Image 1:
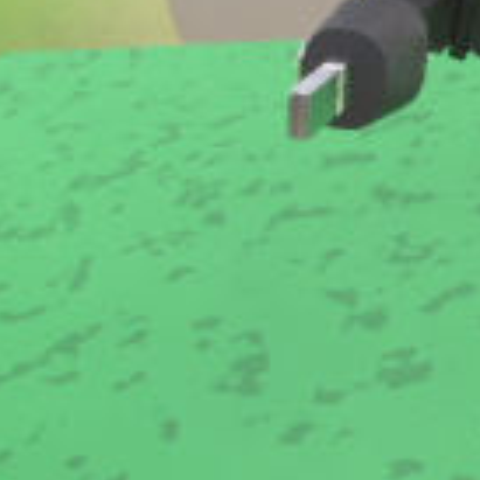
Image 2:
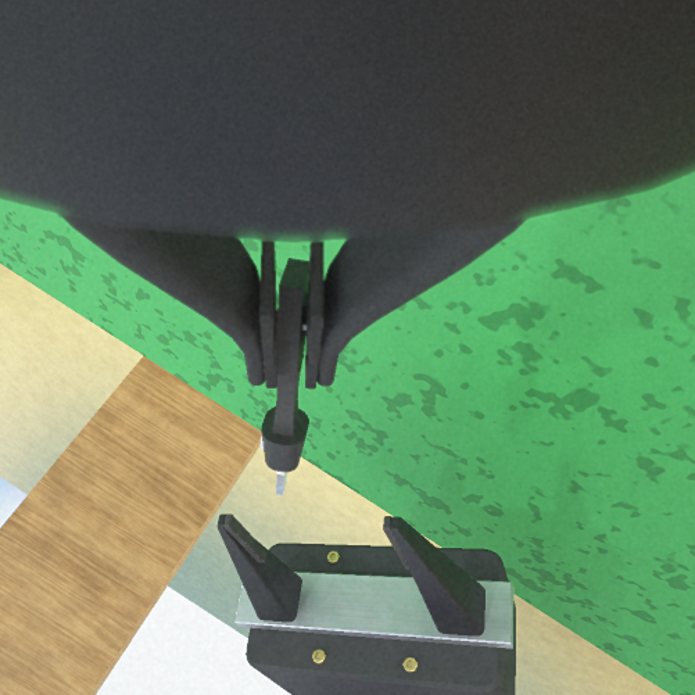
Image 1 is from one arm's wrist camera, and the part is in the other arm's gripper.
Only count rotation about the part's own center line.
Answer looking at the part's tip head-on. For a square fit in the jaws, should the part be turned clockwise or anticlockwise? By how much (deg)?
11 deg clockwise
